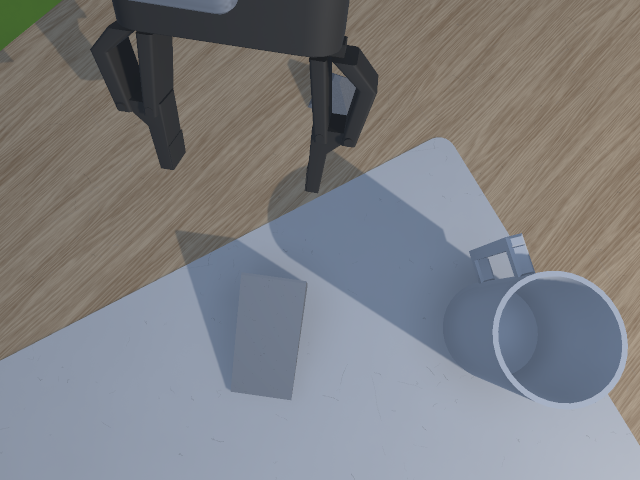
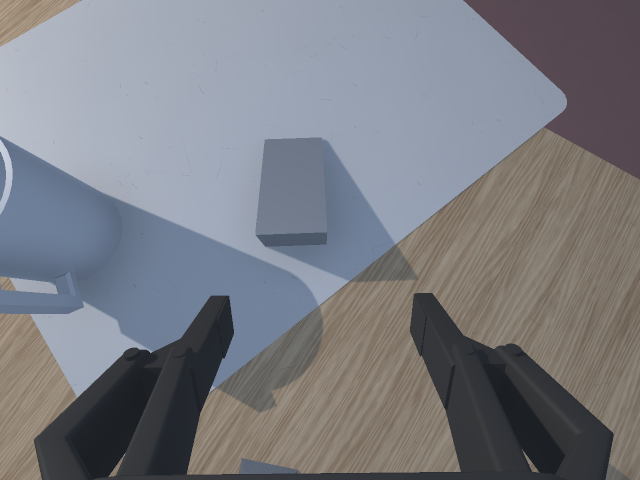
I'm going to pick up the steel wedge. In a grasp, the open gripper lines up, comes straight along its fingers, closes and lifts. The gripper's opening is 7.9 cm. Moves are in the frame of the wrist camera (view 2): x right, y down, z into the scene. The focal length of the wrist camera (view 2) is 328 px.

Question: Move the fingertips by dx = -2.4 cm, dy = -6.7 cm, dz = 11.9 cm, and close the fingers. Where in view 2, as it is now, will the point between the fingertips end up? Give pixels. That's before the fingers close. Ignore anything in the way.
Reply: [290, 197]

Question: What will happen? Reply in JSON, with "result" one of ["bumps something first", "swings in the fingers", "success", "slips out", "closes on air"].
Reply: {"result": "success"}
